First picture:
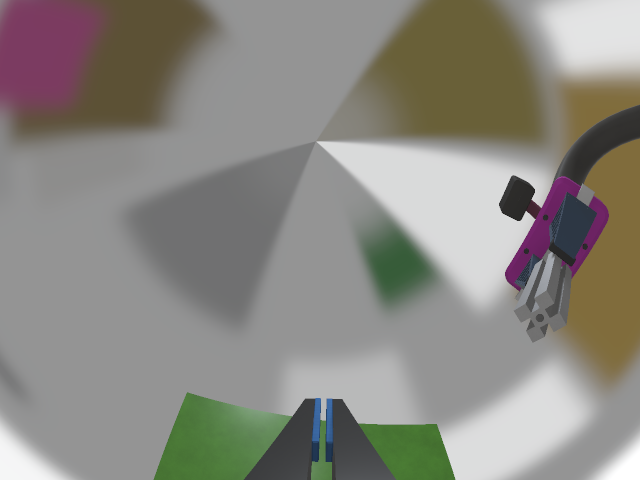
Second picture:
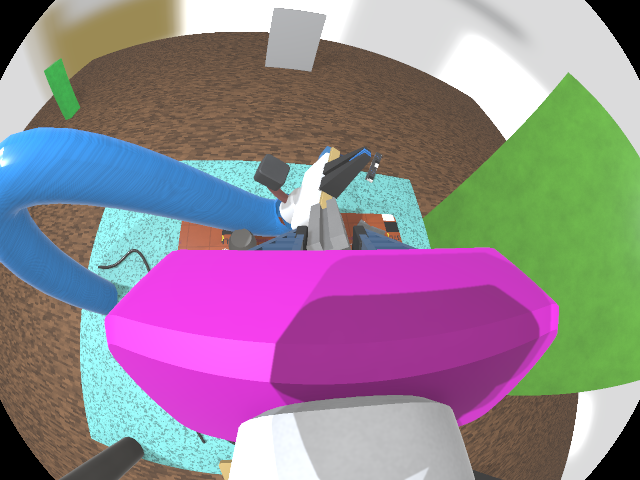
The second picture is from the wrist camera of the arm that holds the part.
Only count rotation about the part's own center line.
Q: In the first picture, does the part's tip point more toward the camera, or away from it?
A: Toward
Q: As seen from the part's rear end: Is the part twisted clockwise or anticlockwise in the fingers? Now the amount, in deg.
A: Anticlockwise, 20 deg
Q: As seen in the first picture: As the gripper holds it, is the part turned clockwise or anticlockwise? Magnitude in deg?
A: Clockwise, 20 deg
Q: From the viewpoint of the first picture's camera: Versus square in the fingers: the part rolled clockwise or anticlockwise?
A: Clockwise
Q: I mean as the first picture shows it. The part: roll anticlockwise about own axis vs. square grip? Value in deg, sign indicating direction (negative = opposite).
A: -20
